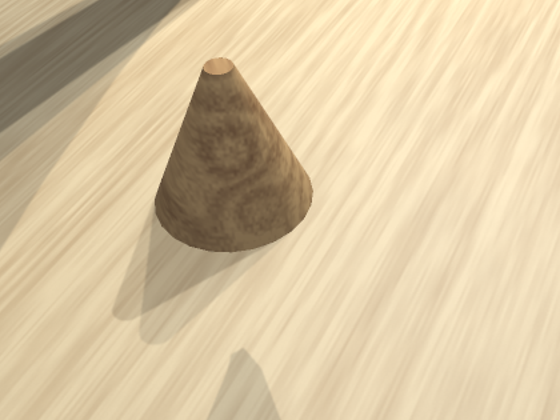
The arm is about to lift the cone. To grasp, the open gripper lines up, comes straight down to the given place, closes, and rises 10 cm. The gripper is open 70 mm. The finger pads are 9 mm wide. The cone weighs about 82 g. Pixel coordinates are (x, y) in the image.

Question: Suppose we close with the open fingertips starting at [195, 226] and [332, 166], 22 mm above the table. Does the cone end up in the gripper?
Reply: No
